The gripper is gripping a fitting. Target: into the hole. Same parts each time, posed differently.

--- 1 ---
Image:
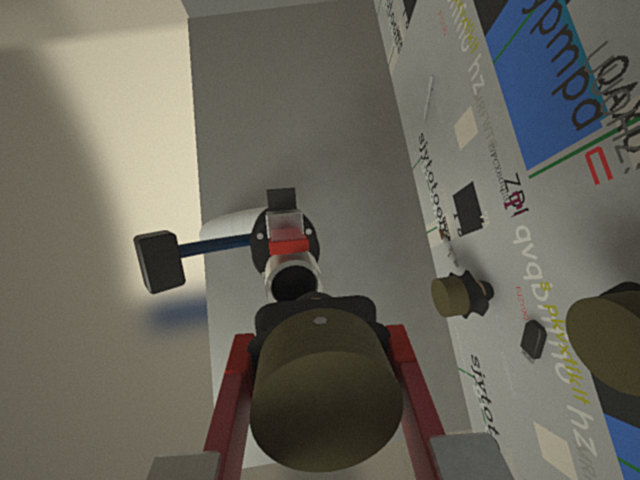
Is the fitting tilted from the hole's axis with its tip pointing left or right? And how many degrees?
5° right

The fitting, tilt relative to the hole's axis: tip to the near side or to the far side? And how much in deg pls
3° to the far side

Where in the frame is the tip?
(314, 309)

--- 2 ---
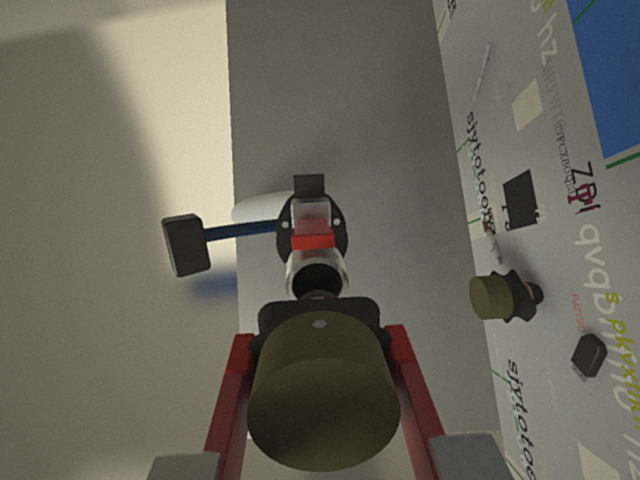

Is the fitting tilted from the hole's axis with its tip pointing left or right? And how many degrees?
1° right

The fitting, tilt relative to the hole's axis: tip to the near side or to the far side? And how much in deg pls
4° to the far side

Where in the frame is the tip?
(318, 307)

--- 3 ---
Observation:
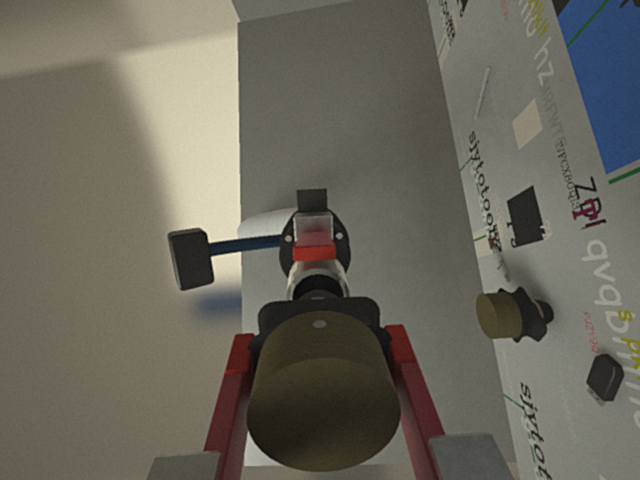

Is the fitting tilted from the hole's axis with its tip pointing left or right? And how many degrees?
0°

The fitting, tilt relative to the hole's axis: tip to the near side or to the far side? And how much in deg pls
0°

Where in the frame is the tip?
(318, 307)

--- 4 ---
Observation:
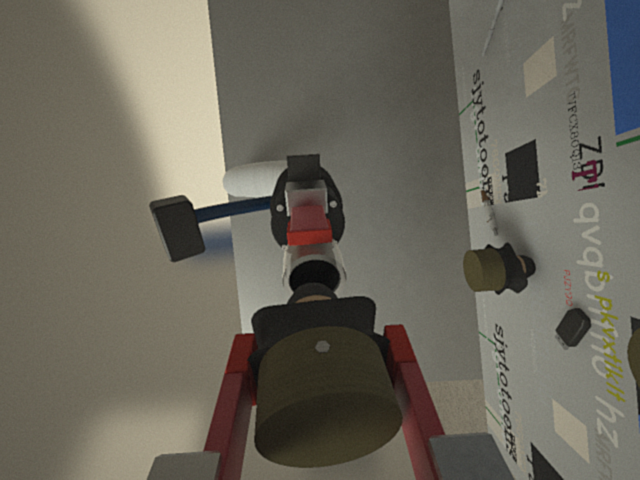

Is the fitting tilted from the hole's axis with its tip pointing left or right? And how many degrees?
2° left

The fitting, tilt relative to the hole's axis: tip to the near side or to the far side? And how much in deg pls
0°

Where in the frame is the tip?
(311, 298)

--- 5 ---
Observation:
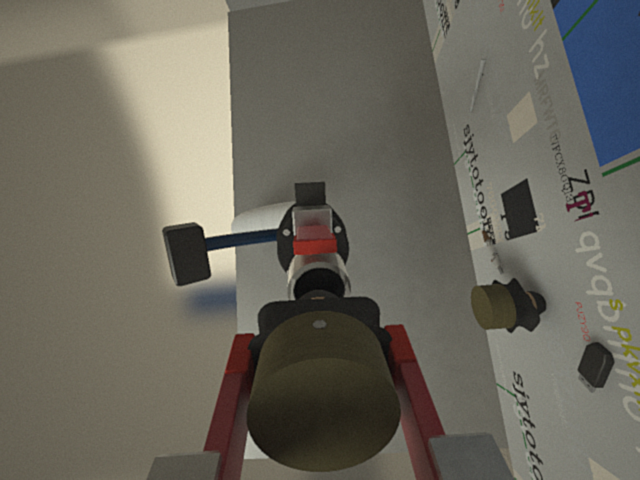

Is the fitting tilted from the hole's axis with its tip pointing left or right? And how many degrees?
1° right

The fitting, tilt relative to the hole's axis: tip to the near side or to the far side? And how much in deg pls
1° to the far side

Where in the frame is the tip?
(318, 307)

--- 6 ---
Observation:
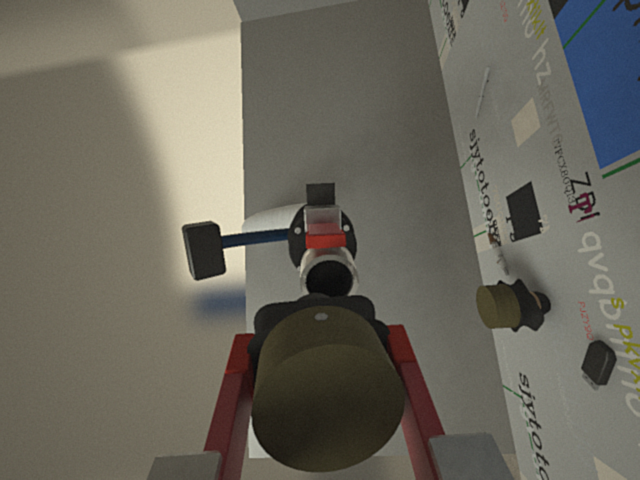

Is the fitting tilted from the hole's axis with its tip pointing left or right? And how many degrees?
5° left

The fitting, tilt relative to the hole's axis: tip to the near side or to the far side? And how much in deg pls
5° to the far side

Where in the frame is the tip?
(313, 311)

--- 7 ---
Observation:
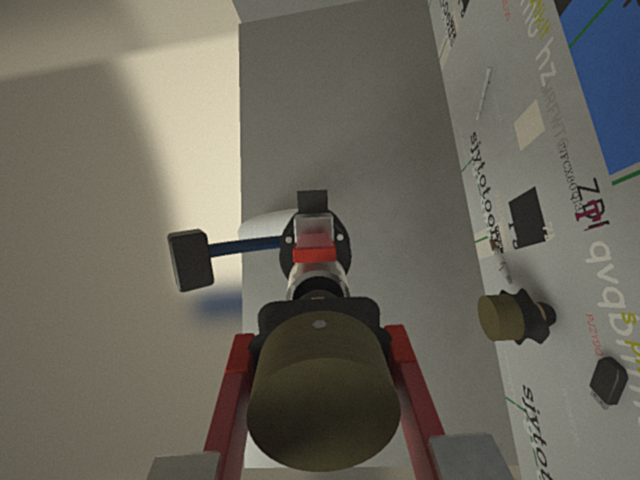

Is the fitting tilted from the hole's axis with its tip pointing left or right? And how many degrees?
0°

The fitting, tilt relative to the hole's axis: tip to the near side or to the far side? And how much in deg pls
0°

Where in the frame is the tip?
(318, 307)
